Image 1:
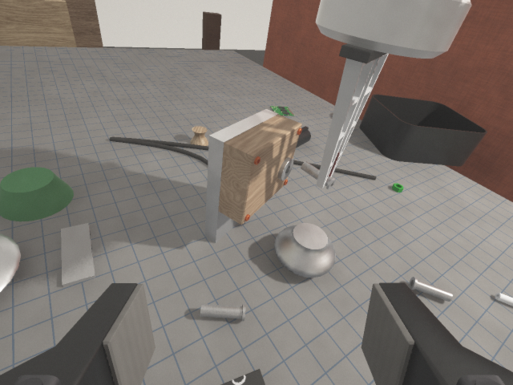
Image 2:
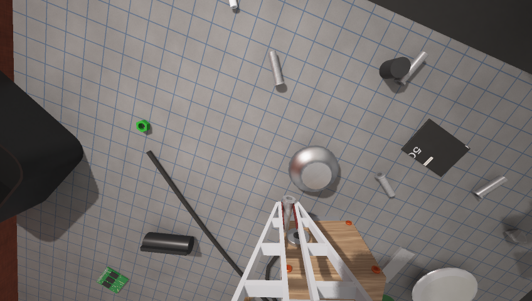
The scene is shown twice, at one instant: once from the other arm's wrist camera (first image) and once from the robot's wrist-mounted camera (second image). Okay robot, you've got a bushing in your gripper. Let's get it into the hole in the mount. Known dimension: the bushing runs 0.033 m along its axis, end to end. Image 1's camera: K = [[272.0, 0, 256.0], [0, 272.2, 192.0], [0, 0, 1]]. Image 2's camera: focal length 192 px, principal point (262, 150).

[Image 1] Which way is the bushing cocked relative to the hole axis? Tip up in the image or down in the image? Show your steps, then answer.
Tip at (303, 165)
30 mm back along its center line: (329, 182)
If it were straight, that would be at (332, 178)
The difference has a component of 5.3 px down in the image
At about 1.1 px/mm, that's 5.3 / 1.1 = 4.8 mm
Its rear end leans asin(4.8 / 30) = 9° that way, so its tip points up in the image
Answer: Up
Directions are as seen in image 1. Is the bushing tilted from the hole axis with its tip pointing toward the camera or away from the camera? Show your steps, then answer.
If it were straight, the bushing would be seen about 76° from end-on
It's seen about 70° from end-on
Its rear end leans 76 - 70 = 6° toward the camera, so its tip points away from the camera
Answer: Away
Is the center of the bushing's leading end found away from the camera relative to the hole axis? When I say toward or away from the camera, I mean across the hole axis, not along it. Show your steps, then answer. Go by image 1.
Image 1: tip at (303, 165), hole at (287, 170)
Image 2: tip at (283, 229), hole at (298, 235)
Let g be the gap along the axis, d the offset away from image 1's camera, and s the offset downward in image 1
s ≈ -10.5 mm
In image 1 it looks 11.8 mm out along the axis: 0.96 g + 0.29 d + 0.01 s = 11.8
In image 2 it looks -13.8 mm across the axis (right is positive): -0.91 d + 0.41 s = -13.8
Solving: g = 9.2 mm, d = 10.4 mm
Answer: Yes
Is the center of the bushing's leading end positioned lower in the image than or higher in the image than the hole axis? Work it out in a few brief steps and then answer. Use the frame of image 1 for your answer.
Tip at (303, 165), hole at (287, 170)
Gap along the axis ≈ 9.3 mm
Pushed straight in, it lands at (295, 161)
Its miss has a component of 11.0 px up in the image
Scale that way ≈ 1.05 px/mm
Offset = 11.0 / 1.05 = 10.5 mm
Answer: Higher
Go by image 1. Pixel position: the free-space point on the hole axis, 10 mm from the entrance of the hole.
(297, 174)
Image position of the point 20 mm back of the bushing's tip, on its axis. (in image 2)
(286, 211)
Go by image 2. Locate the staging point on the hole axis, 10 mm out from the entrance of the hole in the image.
(298, 226)
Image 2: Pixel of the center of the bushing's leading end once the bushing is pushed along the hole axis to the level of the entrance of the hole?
(283, 237)
